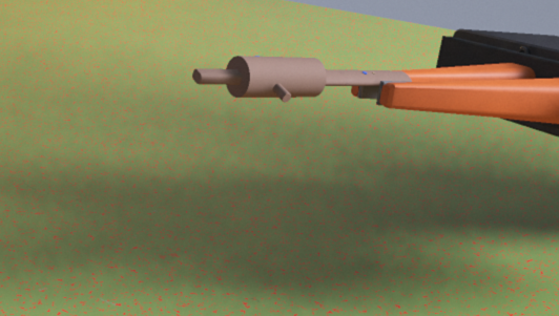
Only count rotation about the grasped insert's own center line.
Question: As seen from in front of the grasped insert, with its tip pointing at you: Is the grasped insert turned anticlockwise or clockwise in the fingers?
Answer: Clockwise
